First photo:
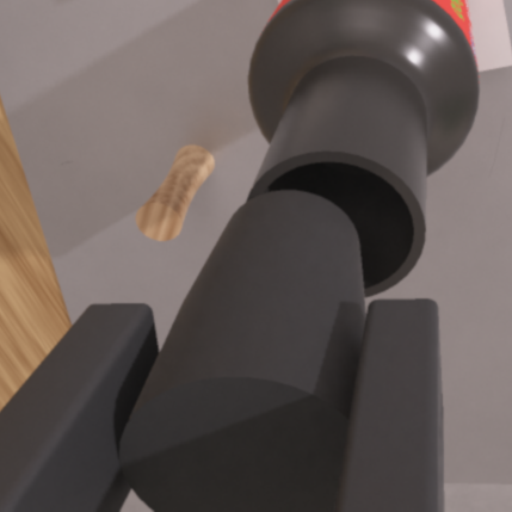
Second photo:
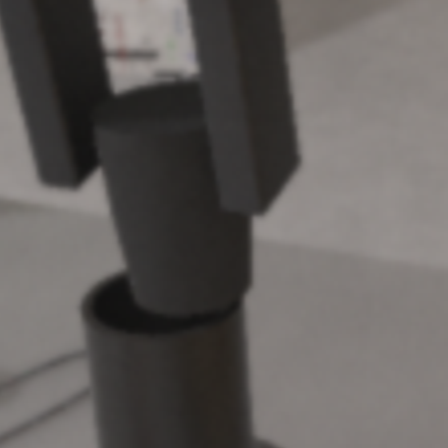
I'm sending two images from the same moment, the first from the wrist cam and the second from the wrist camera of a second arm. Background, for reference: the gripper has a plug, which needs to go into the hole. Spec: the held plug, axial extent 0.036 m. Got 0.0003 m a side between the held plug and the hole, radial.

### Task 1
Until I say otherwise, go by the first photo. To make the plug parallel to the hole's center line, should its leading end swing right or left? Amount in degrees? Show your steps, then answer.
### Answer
Leading end at (291, 246)
30 mm back along its center line: (256, 414)
If it were straight, that would be at (242, 413)
The difference has a component of 13.1 px right
At about 8.41 px/mm, that's 13.1 / 8.41 = 1.6 mm
Its rear end leans asin(1.6 / 30) = 3° that way, so its leading end points left
Final answer: right, 3°
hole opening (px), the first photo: (333, 230)
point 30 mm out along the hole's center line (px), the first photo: (300, 386)
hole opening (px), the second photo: (163, 298)
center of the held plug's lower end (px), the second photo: (193, 286)
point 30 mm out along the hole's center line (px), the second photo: (149, 153)
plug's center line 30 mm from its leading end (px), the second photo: (174, 138)
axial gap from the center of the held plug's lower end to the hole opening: 3.4 mm
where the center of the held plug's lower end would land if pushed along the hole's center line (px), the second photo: (195, 302)
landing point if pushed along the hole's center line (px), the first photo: (295, 233)
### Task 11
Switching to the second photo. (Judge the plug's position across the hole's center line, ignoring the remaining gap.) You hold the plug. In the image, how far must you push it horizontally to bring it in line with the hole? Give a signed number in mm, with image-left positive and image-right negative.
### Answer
+5.8 mm
